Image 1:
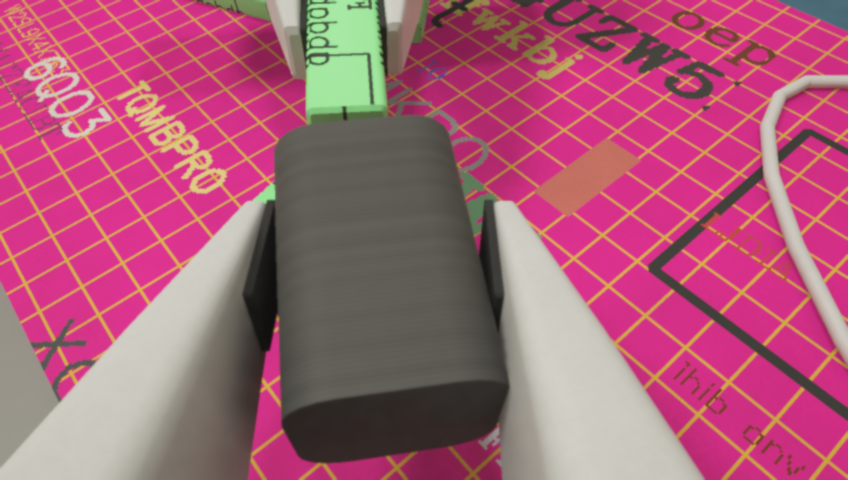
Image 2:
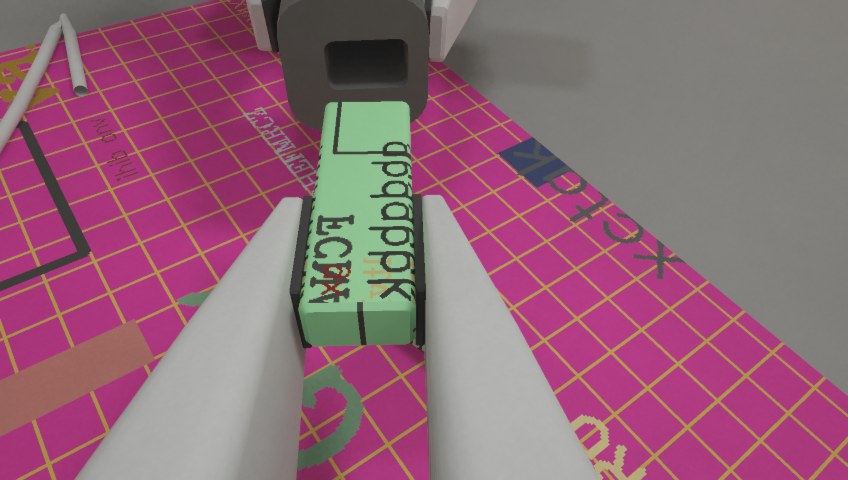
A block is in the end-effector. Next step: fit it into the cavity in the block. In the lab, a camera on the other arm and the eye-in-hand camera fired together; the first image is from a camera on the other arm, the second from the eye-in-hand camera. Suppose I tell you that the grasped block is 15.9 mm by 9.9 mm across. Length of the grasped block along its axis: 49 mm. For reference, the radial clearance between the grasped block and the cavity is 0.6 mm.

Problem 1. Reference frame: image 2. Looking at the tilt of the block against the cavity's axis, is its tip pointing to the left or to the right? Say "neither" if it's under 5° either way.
neither

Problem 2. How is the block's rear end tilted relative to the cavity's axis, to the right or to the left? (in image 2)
left

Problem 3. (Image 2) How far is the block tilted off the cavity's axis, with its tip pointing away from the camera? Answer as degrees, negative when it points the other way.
-1

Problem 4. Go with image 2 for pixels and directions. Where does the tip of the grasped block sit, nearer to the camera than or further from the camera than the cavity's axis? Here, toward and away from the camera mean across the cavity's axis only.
further

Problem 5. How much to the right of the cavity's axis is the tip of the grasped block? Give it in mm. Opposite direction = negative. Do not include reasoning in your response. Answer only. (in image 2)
0
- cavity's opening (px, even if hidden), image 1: x=352, y=177
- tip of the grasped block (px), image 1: x=348, y=127
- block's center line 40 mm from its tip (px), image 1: x=343, y=5
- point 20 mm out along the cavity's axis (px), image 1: x=343, y=99
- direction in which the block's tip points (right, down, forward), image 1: [0.10, 0.82, -0.56]
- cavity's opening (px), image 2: x=367, y=65
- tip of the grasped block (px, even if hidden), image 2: x=368, y=121
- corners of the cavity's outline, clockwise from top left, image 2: x=322, y=41, x=408, y=38, x=408, y=86, x=328, y=90
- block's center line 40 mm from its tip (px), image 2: x=361, y=280
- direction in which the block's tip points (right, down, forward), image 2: [-0.03, -0.73, 0.69]
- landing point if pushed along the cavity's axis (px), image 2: x=366, y=79
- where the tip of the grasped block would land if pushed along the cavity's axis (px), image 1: x=355, y=188
